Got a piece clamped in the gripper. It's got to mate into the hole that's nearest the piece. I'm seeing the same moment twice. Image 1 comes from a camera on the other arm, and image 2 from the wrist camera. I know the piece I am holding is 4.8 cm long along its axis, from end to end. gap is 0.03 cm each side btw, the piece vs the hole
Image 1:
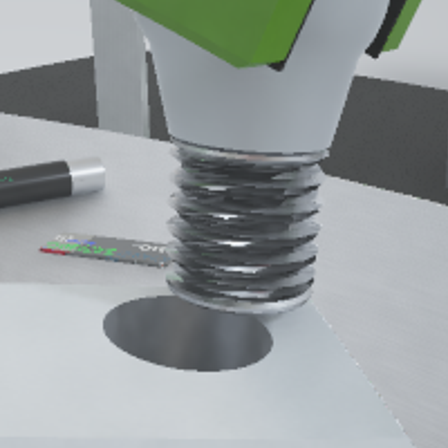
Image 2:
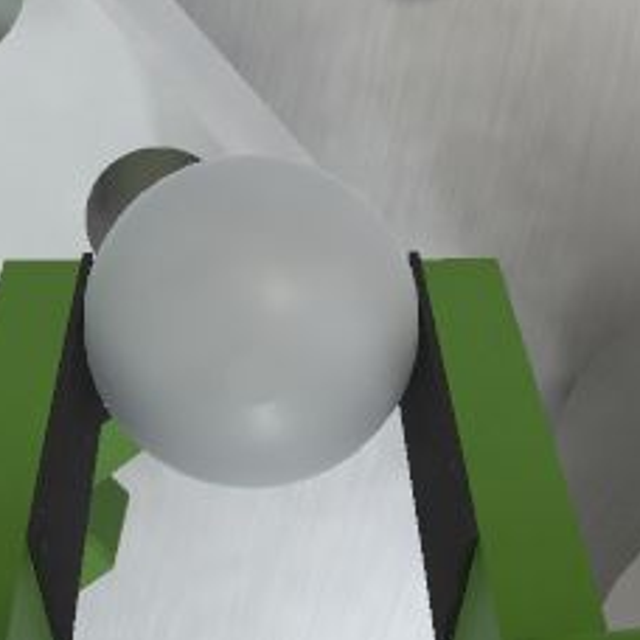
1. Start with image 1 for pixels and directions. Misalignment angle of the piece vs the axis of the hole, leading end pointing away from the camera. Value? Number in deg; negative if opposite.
-1.6

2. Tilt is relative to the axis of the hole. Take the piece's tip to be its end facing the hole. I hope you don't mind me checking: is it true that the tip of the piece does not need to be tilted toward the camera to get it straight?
Yes

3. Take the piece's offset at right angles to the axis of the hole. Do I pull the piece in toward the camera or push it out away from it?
Pull it in toward the camera, 8.9 mm.

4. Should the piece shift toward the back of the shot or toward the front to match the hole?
Toward the front

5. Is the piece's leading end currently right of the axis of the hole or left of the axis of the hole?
right
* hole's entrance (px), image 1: (188, 330)
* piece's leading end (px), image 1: (238, 288)
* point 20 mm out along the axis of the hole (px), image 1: (208, 136)
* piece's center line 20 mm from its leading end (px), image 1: (251, 107)
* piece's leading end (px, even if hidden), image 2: (247, 228)
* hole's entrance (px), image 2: (160, 221)
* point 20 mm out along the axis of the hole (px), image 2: (143, 275)
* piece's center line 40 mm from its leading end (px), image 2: (251, 342)
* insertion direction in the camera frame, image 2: [-0.03, -0.19, 0.98]
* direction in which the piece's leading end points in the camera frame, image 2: [-0.04, -0.14, 0.99]
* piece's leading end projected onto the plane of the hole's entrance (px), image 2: (247, 224)
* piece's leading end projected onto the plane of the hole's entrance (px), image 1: (236, 302)

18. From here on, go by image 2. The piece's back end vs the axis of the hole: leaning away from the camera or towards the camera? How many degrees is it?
towards, 3.0 degrees

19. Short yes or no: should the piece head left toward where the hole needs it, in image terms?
Yes

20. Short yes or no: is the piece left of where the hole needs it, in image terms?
No
